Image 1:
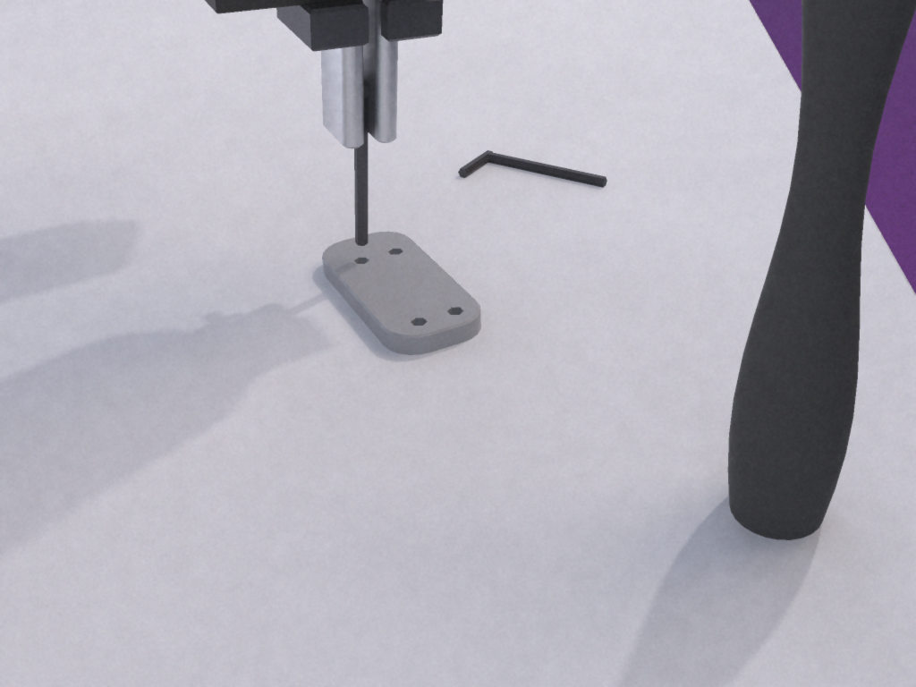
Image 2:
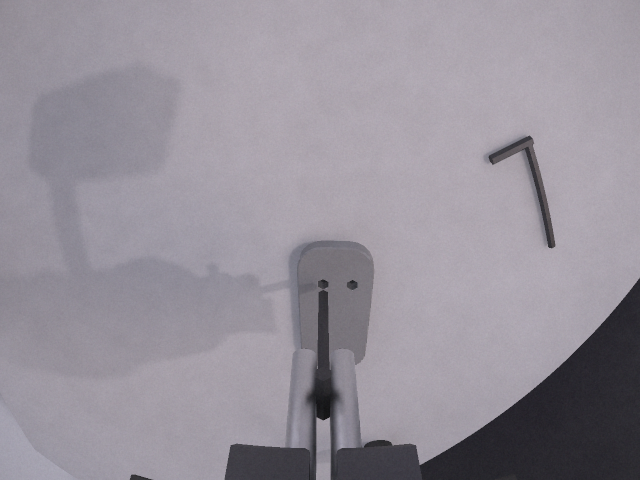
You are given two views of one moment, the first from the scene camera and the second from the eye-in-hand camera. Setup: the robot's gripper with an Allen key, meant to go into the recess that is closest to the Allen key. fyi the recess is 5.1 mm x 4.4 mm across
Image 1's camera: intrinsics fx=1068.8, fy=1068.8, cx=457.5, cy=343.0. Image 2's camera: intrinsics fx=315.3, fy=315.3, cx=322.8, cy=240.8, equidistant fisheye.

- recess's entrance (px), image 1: [361, 260]
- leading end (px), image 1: [361, 243]
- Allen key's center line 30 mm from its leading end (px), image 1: [361, 160]
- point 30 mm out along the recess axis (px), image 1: [353, 177]
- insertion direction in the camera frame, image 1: [0.04, 0.84, 0.54]
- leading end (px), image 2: [323, 293]
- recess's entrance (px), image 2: [323, 284]
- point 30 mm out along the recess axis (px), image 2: [318, 332]
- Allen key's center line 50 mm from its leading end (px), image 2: [323, 400]
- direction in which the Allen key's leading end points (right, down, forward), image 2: [0.00, -0.50, 0.87]
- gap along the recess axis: 6.4 mm
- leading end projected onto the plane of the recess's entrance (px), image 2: [324, 285]
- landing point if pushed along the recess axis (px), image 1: [363, 260]
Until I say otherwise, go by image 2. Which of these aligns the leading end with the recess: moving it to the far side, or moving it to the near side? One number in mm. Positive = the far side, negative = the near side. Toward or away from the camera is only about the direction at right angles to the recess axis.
-0.2
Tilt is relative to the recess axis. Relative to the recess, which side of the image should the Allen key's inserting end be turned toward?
Right
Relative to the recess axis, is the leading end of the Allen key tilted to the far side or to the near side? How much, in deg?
near side, 4°
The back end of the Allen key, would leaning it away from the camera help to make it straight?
No
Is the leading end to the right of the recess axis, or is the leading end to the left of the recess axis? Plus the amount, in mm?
right, 0.5 mm
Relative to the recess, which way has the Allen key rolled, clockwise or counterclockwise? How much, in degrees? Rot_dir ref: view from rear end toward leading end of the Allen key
Hard to tell from this view: somewhere between 20° clockwise and 8° counterclockwise. I'd look again from closer, or from another side.
